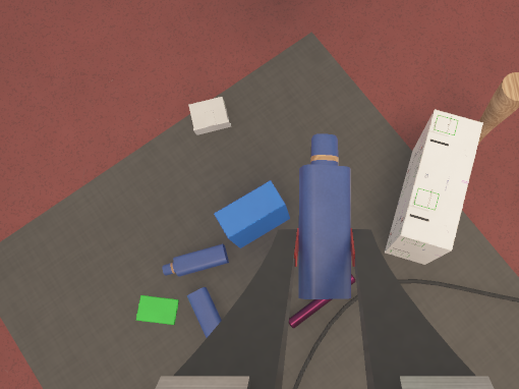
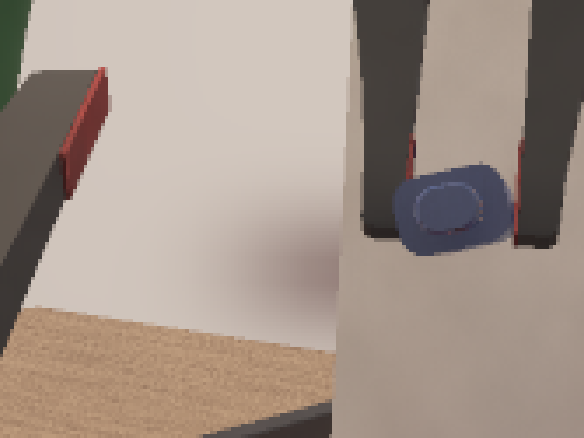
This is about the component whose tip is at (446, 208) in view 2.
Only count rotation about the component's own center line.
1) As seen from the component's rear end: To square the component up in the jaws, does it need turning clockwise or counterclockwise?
counterclockwise

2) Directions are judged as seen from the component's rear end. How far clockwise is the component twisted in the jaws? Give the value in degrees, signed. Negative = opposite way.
15

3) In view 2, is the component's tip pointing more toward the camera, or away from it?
toward
